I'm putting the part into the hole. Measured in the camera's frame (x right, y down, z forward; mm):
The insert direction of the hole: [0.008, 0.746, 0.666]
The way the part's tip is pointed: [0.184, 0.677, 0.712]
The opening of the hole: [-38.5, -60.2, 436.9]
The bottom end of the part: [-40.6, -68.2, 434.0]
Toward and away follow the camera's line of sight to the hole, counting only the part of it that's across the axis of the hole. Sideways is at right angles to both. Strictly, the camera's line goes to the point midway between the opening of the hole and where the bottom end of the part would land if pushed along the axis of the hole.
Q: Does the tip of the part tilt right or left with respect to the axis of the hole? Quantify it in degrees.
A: Right, 11 degrees
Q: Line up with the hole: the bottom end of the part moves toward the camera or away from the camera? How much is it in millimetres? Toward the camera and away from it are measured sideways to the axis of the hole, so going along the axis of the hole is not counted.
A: Toward, 3.4 mm
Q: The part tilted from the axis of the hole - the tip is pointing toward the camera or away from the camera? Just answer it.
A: Away
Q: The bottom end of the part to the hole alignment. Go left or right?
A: Right
